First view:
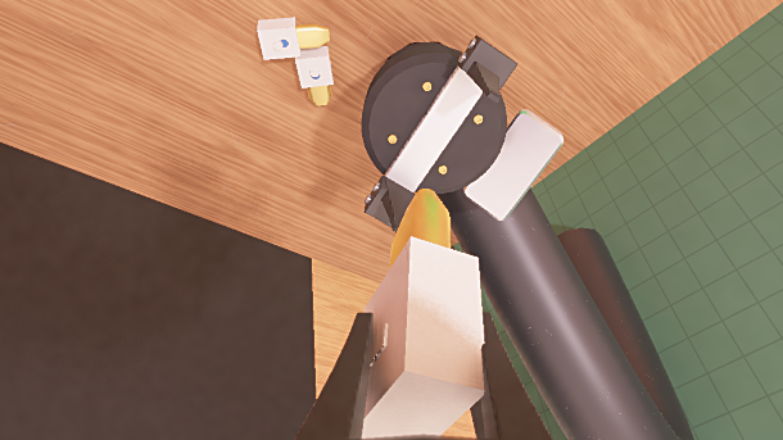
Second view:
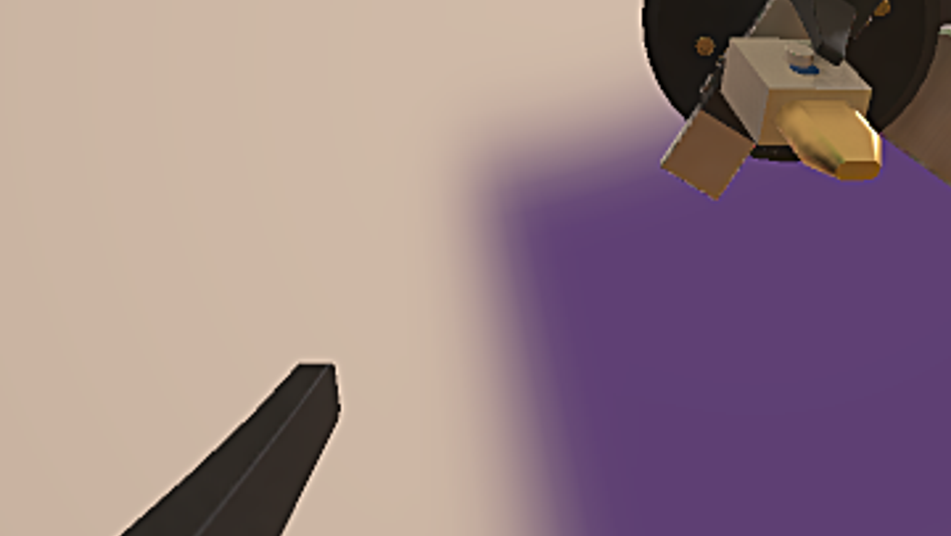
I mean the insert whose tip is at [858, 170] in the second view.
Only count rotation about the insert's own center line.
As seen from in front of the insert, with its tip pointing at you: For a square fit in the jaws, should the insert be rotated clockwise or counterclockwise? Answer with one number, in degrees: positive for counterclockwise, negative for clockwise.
-24

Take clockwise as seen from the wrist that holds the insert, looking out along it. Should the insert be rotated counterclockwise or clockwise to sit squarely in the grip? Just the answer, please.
Counterclockwise
